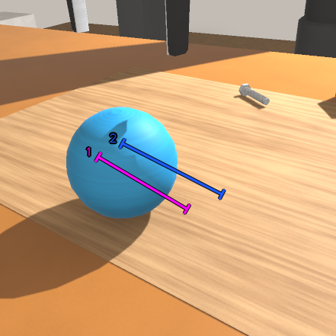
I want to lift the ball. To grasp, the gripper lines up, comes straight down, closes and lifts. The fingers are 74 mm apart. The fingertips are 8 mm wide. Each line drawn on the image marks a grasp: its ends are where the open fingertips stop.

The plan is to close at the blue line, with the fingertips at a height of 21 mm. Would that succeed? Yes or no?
No
